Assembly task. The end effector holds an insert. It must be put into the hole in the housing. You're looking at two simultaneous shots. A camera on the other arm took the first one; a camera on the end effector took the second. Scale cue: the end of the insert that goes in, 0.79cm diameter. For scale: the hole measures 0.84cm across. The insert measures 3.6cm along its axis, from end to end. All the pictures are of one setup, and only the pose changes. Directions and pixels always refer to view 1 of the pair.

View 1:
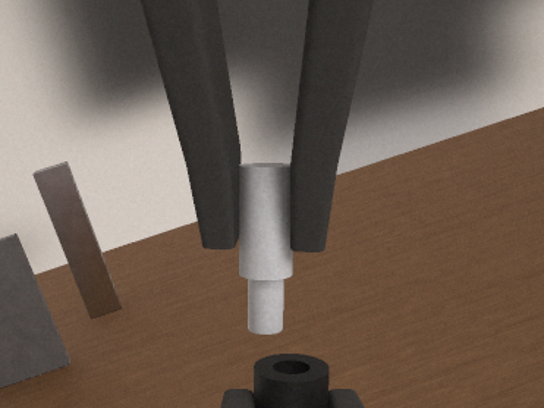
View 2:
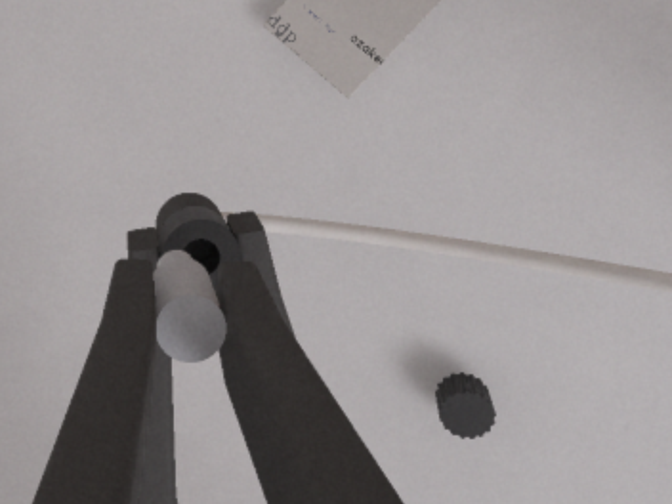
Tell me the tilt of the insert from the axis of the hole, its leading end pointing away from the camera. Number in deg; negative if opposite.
0
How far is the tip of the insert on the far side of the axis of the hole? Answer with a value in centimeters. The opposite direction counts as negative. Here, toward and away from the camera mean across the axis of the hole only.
+0.08
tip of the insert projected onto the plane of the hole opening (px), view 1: [265, 365]
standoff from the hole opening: 0.87 cm

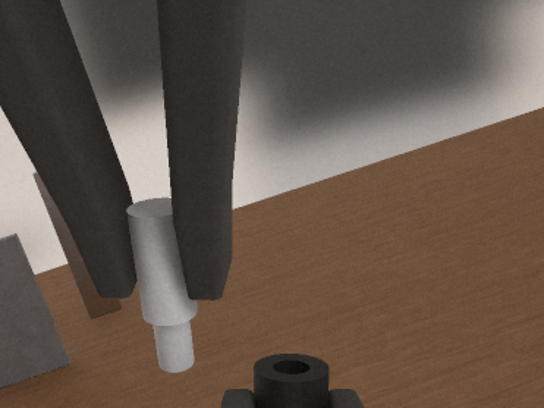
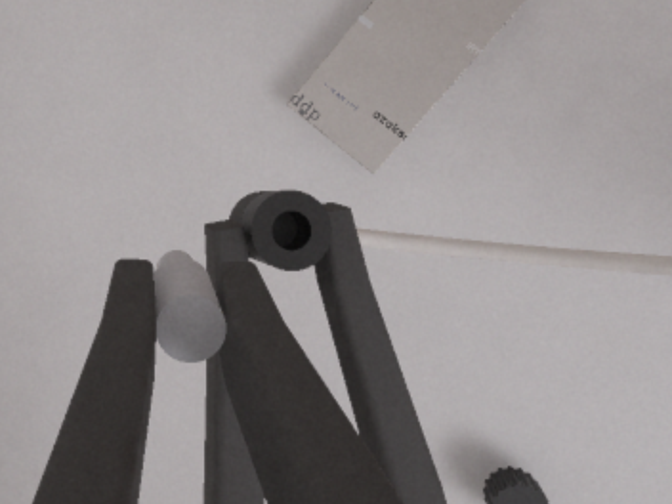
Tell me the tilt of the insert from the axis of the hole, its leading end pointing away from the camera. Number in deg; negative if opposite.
+11
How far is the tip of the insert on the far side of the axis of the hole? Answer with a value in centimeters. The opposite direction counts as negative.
-0.33
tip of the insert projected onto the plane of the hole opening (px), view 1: [177, 373]
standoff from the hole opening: 0.25 cm

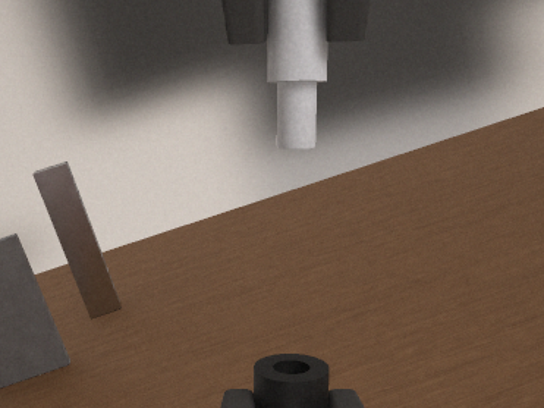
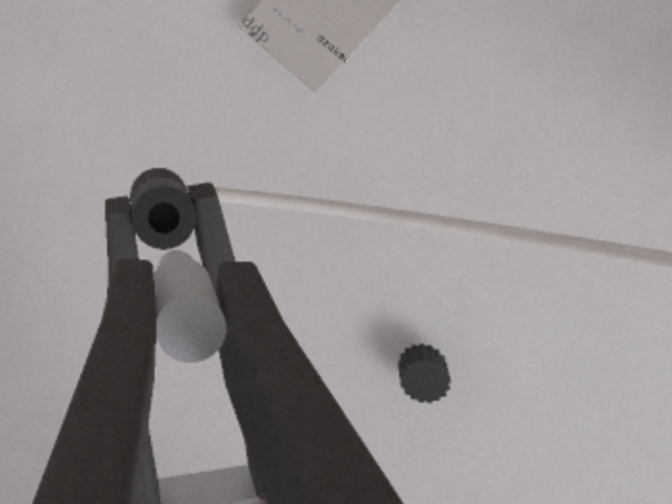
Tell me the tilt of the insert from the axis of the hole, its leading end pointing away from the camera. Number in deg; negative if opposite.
0
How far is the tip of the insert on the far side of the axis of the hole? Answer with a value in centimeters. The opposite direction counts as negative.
+0.02
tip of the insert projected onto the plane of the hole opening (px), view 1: [291, 366]
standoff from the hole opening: 4.80 cm
